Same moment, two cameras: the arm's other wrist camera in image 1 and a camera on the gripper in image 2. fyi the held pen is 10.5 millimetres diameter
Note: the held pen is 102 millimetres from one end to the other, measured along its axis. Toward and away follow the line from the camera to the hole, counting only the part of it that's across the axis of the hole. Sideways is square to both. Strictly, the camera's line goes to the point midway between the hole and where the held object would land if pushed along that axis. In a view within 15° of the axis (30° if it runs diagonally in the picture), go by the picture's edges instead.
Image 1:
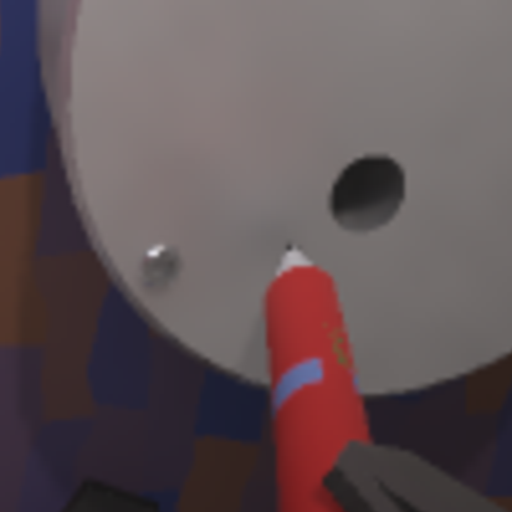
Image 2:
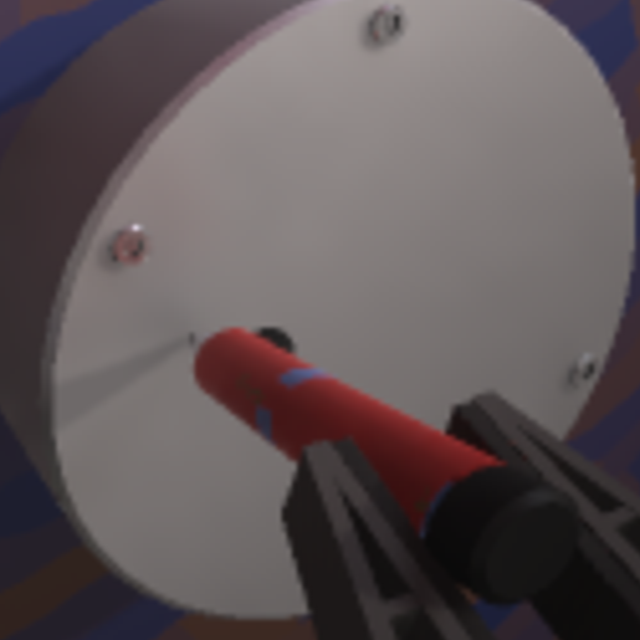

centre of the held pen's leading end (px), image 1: (290, 246)
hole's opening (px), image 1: (368, 194)
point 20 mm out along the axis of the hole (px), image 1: (411, 237)
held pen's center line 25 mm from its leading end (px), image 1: (303, 317)
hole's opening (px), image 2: (259, 364)
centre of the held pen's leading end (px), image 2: (192, 338)
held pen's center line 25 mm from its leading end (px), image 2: (241, 371)
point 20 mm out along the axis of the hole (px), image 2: (316, 405)
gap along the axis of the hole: 0.2 mm
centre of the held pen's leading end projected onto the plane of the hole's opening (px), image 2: (191, 337)
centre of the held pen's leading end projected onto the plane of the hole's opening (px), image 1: (290, 246)
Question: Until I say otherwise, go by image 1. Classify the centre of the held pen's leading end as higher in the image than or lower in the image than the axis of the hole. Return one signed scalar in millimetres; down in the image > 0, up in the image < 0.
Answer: 7.4
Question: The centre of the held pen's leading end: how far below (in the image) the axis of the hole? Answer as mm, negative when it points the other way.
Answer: 7.4
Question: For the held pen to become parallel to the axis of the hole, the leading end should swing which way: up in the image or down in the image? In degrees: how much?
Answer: 2 degrees down
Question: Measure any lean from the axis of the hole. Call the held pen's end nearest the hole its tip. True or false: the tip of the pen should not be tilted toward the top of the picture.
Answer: True
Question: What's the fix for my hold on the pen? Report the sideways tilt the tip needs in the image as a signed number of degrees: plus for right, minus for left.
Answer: -10°
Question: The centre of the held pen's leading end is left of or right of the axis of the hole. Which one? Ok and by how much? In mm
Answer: 12.3 mm left
